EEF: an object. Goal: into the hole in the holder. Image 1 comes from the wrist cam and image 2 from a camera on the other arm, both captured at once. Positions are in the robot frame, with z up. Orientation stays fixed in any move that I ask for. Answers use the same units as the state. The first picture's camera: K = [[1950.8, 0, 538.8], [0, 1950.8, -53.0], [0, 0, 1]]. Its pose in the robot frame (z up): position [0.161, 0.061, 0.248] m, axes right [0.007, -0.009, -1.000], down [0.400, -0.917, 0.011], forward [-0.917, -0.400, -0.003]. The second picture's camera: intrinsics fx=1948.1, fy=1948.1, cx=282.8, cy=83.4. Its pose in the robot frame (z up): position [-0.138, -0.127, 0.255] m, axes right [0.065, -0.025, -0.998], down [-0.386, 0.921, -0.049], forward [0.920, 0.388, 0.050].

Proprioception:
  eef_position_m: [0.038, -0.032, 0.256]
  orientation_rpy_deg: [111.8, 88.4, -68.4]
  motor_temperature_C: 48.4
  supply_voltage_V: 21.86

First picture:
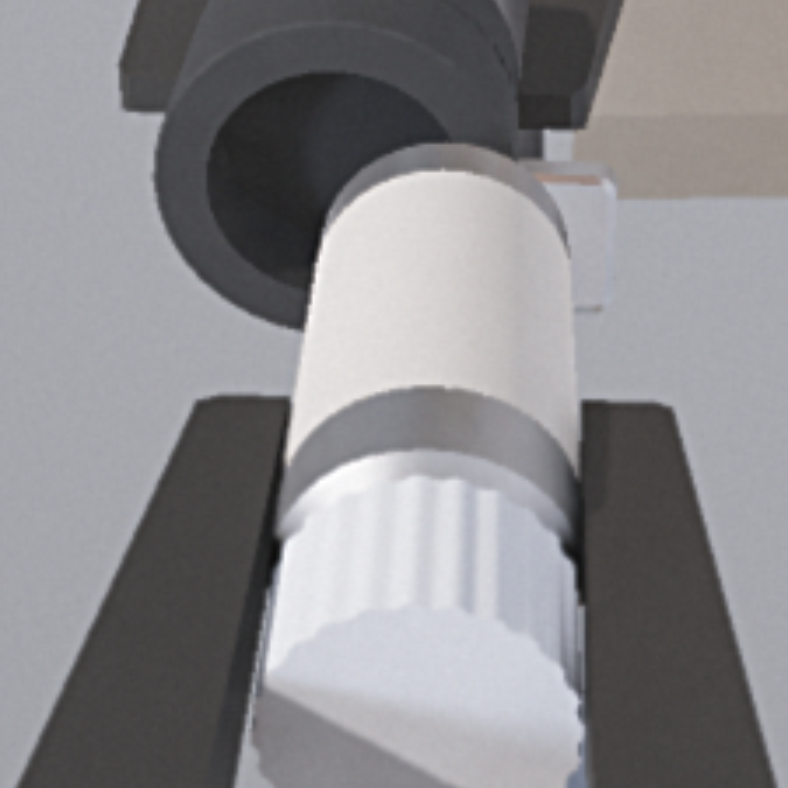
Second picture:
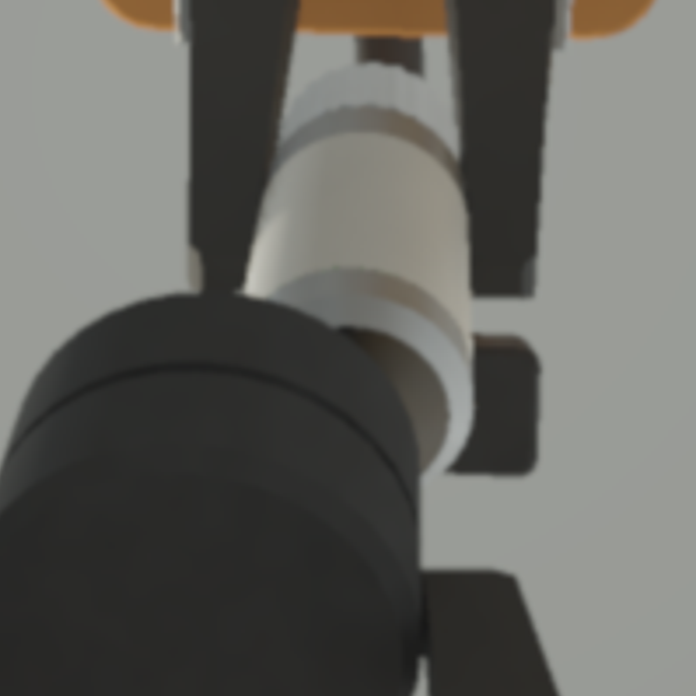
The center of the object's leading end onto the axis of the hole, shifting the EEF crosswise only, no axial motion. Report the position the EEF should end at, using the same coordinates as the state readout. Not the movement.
[0.038, -0.032, 0.267]
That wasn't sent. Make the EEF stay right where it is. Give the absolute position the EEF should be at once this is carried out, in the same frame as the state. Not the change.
[0.038, -0.032, 0.256]
